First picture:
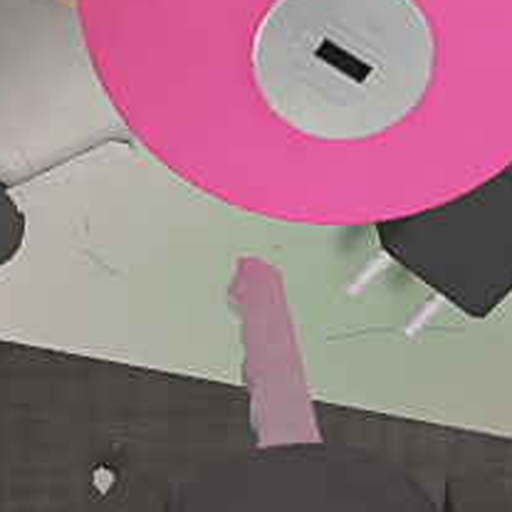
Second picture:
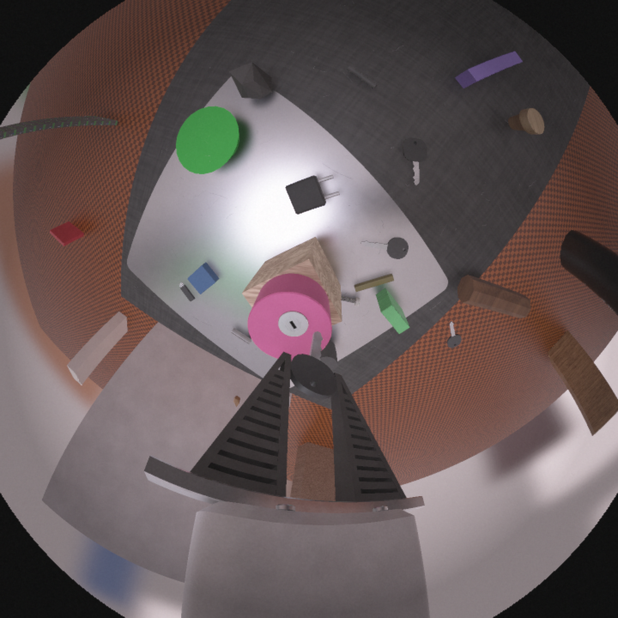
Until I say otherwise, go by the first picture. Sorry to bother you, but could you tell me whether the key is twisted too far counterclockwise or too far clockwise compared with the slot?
Counterclockwise
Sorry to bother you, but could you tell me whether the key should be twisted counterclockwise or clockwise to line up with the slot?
Clockwise
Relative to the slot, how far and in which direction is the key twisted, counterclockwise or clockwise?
It's twisted 33° counterclockwise.
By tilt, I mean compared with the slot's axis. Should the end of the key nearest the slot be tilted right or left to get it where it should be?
right
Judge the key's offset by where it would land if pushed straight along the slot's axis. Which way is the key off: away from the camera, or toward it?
away
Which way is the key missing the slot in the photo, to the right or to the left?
It's missing it to the left.
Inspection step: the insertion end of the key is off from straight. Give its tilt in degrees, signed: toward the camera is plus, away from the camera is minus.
5°
